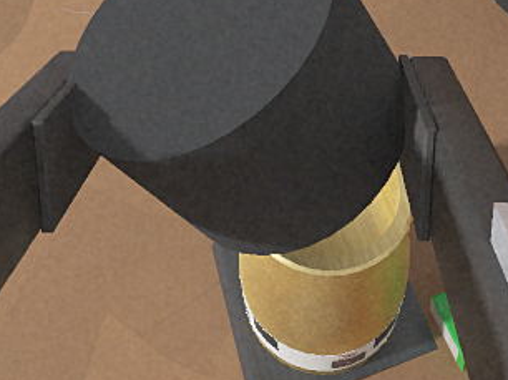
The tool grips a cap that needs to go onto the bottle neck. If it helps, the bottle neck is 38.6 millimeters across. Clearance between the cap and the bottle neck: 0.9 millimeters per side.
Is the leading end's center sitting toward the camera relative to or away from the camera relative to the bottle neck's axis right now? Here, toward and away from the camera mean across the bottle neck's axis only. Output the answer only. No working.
toward

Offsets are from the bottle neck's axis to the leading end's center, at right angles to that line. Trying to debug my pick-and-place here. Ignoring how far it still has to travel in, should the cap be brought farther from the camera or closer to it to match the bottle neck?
Farther

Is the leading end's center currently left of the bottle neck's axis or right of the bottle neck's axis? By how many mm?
left, 8 mm

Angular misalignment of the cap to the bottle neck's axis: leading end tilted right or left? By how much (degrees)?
right, 25.4°

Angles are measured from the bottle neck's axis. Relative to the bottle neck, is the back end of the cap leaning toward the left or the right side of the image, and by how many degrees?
Toward the left side, 25.4 degrees
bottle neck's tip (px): (327, 185)
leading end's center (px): (288, 128)
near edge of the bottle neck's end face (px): (327, 270)
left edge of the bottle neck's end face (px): (243, 184)
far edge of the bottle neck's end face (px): (327, 114)
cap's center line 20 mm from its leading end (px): (233, 65)
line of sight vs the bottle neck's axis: 27.0°
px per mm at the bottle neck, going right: 4.5
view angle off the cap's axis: 41.3°
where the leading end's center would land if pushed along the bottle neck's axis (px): (291, 213)
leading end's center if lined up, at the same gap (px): (332, 98)
